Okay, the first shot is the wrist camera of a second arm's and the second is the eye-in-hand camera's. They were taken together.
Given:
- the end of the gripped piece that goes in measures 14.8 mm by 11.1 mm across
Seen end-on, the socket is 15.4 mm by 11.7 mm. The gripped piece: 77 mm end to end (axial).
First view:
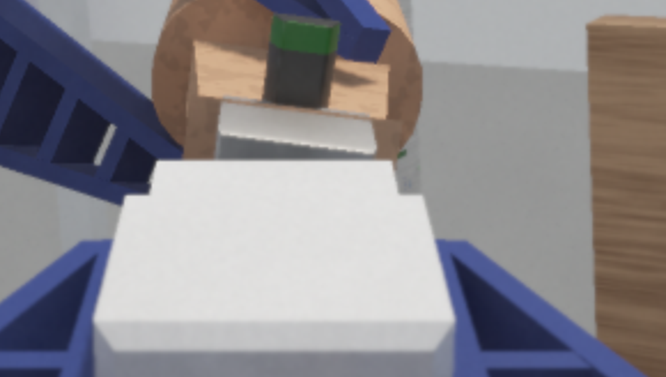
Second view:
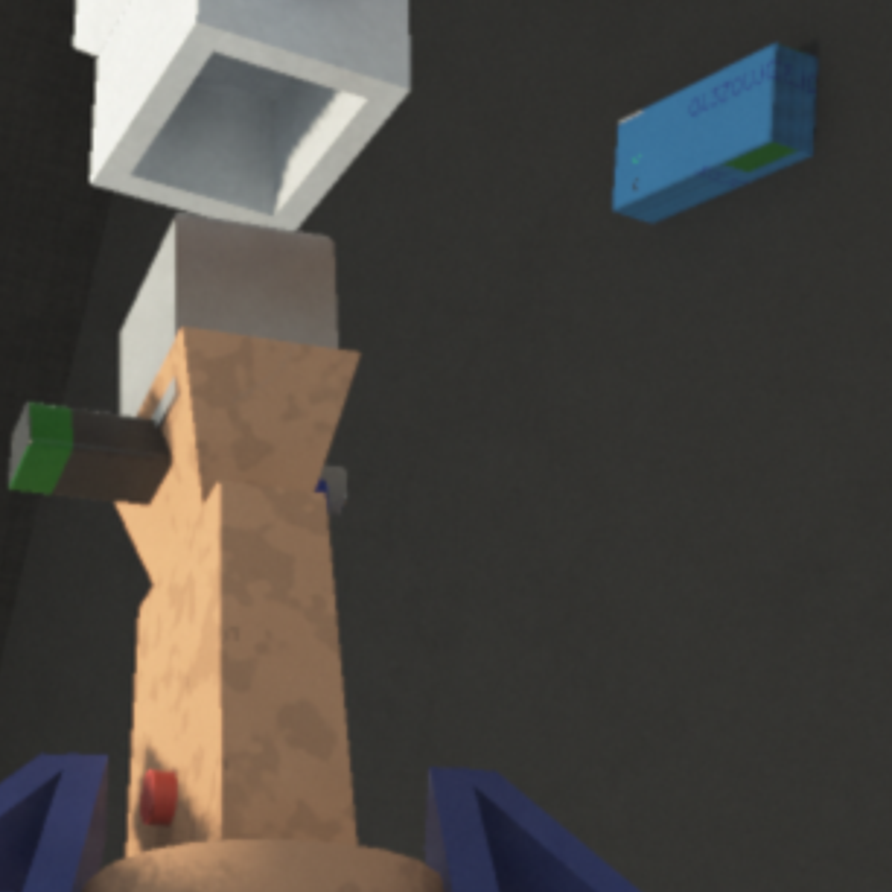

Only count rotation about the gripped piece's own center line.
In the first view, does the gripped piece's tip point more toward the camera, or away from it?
Toward
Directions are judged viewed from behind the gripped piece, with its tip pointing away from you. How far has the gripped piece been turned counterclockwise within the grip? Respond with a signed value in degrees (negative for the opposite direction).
-17
